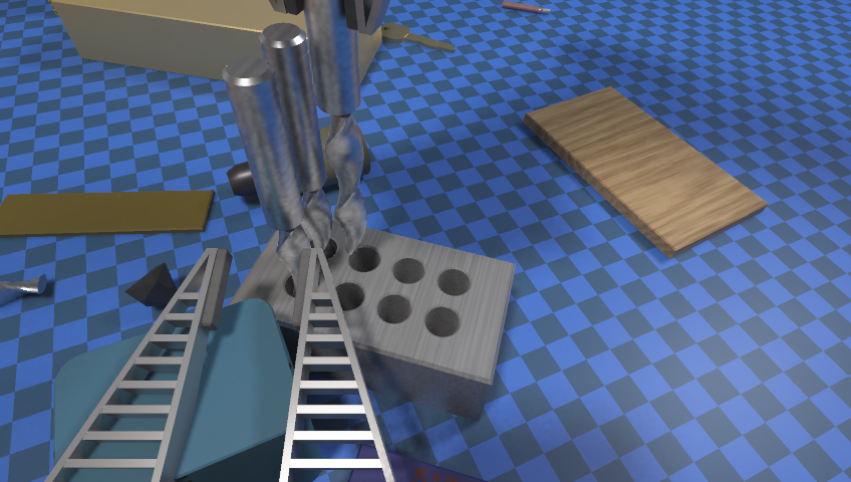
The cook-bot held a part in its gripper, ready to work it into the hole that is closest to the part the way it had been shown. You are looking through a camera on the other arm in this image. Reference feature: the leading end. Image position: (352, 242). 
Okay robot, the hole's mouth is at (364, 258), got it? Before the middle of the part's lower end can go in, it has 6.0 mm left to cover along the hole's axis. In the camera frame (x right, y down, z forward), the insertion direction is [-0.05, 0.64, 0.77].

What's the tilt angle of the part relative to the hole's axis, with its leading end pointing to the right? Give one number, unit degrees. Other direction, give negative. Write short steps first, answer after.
Leading end at (352, 242)
50 mm back along its center line: (340, 116)
If it were straight, that would be at (338, 107)
The difference has a component of 1.0 px to the right
At about 4.3 px/mm, that's 1.0 / 4.3 = 0.2 mm
Its top leans asin(0.2 / 50) = 0° that way
Final answer: 0
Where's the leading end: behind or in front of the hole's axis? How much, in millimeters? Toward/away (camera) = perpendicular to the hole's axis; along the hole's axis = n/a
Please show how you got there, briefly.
Leading end at (352, 242), hole at (364, 258)
Gap along the axis ≈ 6.0 mm
Pushed straight in, it lands at (353, 254)
Its miss has a component of 5.1 px away from the viewer
Scale that way ≈ 2.42 px/mm
Offset = 5.1 / 2.42 = 2.1 mm
Final answer: 2.1 mm behind
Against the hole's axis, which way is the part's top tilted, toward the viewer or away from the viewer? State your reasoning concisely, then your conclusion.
Leading end at (352, 242)
50 mm back along its center line: (340, 116)
If it were straight, that would be at (338, 107)
The difference has a component of 8.6 px toward the viewer
At about 2.54 px/mm, that's 8.6 / 2.54 = 3.4 mm
Its top leans asin(3.4 / 50) = 4° that way, so its leading end points away from the viewer
Final answer: Toward
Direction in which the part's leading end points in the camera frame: [-0.06, 0.59, 0.81]
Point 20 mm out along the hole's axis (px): (361, 216)
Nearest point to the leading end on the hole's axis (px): (363, 246)
